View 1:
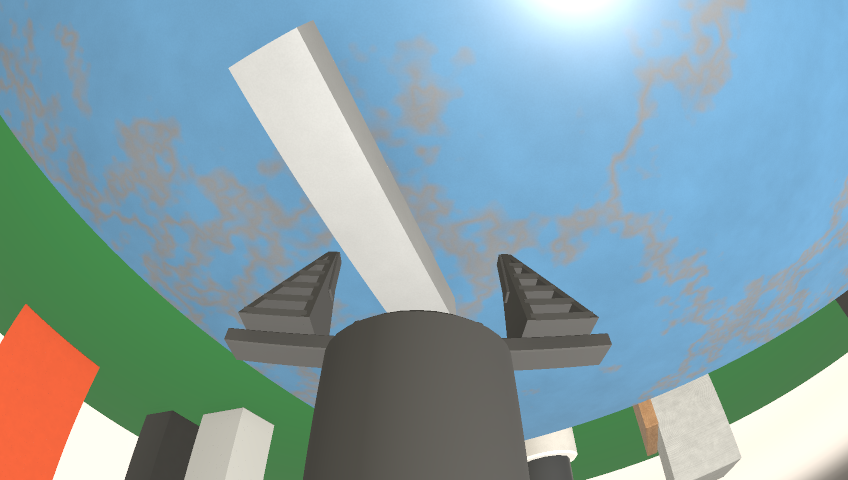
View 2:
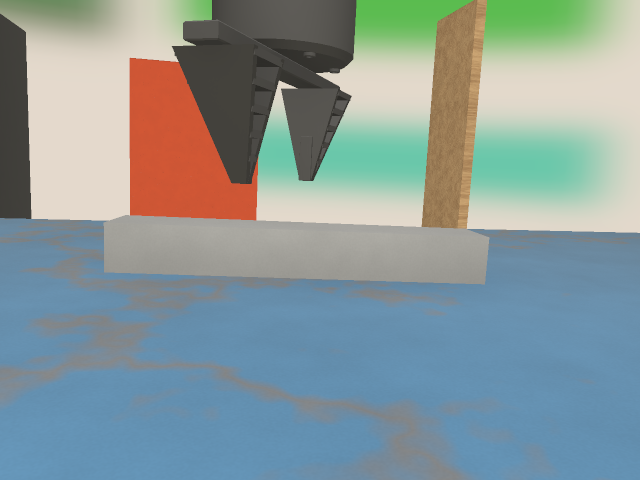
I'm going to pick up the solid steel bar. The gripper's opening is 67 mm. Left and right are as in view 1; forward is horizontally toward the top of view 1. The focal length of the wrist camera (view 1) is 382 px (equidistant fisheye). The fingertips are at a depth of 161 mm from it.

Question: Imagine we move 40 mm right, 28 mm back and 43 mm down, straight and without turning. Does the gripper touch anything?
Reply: Yes.

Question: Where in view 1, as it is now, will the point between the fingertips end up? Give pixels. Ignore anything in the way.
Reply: [491, 243]
